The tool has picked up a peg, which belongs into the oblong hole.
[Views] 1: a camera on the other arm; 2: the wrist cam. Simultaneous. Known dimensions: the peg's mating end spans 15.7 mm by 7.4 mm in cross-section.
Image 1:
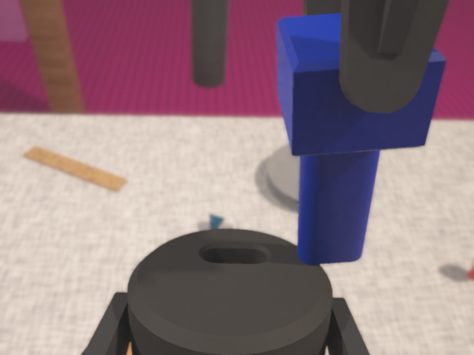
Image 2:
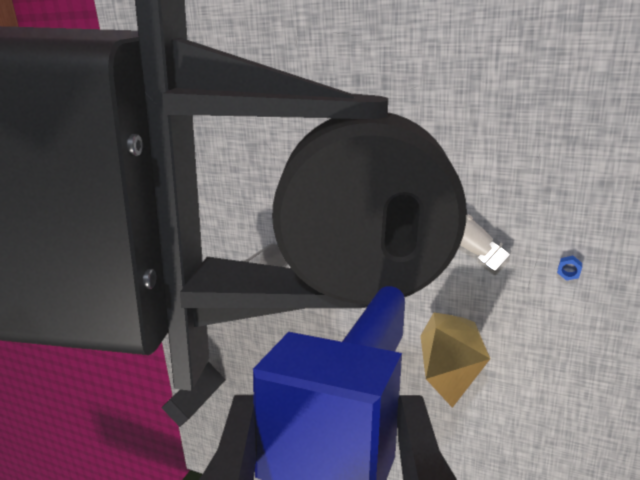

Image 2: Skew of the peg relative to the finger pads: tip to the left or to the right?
Right
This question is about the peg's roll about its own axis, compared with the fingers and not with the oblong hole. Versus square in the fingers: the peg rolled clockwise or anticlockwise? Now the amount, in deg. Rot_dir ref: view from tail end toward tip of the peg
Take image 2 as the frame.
1 deg clockwise
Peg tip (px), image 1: (329, 252)
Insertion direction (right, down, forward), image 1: [-0.03, 0.93, 0.36]
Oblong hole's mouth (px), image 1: (234, 253)
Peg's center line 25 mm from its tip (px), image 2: (361, 362)
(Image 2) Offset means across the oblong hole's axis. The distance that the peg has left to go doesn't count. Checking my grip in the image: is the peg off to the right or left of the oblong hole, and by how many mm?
Left, 6 mm
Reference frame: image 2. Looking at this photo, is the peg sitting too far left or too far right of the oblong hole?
It's sitting too far left.
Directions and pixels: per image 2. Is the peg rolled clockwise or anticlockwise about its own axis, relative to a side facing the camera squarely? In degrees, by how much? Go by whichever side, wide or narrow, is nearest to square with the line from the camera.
25 deg anticlockwise
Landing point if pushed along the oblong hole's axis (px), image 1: (328, 258)
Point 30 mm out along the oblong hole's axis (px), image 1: (238, 134)
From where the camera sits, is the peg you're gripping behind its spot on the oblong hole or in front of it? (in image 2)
Behind
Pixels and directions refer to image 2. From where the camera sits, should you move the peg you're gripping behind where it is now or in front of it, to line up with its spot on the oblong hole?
In front
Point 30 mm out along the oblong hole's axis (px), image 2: (415, 288)
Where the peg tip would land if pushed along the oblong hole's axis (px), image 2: (389, 311)
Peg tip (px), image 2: (389, 315)
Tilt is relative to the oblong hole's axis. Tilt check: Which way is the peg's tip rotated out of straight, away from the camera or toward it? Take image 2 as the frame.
The tip is rotated 9° away from the camera.
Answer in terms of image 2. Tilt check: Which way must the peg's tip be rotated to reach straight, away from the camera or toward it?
The tip must be rotated 9° toward the camera.
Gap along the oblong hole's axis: 2 mm
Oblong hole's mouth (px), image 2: (402, 228)
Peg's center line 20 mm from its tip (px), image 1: (335, 189)
